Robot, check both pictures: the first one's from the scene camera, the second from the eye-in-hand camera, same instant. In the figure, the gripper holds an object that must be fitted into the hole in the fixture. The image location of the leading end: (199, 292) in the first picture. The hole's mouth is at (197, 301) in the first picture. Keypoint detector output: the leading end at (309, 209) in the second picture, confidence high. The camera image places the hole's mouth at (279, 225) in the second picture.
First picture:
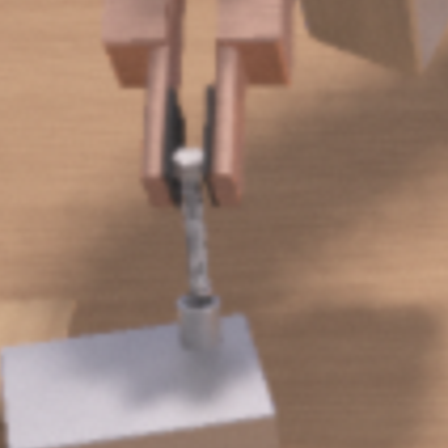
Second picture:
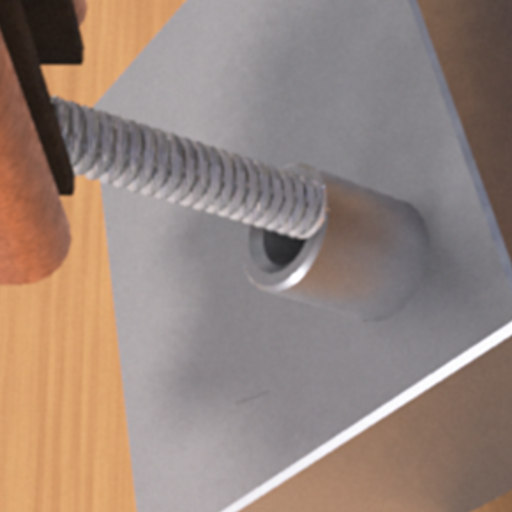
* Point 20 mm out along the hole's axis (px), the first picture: (190, 231)
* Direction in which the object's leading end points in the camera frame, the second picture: [0.79, 0.22, 0.58]
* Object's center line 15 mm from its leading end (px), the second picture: (151, 162)
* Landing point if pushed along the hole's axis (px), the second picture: (311, 210)

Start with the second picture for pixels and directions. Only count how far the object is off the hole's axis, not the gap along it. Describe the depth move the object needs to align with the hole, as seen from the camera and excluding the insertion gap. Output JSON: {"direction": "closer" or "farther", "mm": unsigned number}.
{"direction": "farther", "mm": 3}

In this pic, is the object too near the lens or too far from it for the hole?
Too near
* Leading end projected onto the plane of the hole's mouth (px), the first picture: (199, 293)
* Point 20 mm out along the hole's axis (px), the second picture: (68, 155)

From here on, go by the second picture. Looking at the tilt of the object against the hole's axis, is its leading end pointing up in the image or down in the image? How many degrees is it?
Up, 2°

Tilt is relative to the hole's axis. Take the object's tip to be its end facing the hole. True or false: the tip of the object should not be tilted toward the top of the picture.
True

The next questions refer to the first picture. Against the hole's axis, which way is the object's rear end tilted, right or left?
Right
